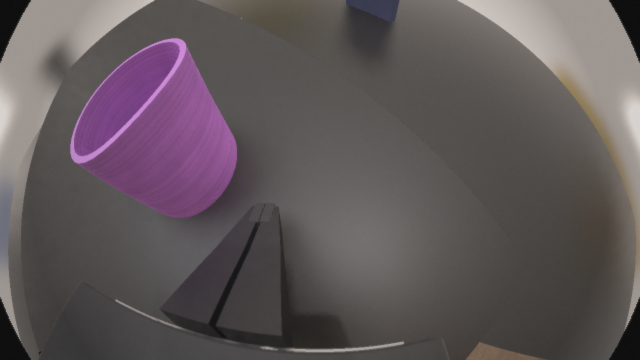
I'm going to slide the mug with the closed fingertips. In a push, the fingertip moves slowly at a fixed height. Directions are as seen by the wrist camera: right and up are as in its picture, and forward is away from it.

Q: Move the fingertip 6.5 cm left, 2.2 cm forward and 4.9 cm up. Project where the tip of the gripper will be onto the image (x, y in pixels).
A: (193, 140)

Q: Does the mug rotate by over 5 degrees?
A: Yes.

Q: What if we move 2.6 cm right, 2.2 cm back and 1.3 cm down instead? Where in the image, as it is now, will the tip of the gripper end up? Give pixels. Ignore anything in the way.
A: (314, 254)

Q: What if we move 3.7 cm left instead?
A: (209, 214)

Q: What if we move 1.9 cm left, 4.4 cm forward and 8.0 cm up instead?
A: (260, 104)

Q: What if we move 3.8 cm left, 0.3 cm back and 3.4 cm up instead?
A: (204, 156)

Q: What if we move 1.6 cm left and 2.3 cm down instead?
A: (242, 254)
